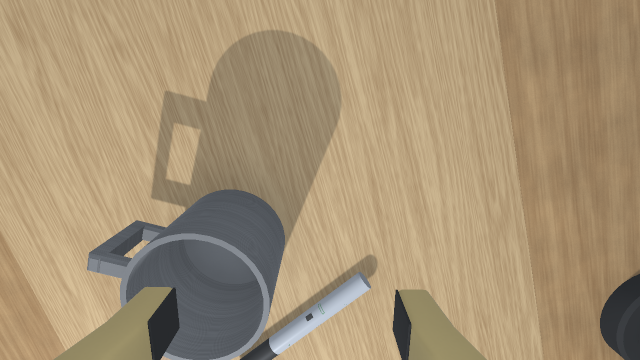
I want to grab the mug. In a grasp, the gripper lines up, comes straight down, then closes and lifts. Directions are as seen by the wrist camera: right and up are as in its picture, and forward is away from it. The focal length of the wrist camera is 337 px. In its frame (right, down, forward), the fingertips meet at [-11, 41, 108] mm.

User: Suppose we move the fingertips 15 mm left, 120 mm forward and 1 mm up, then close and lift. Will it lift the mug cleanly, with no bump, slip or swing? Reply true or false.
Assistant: true
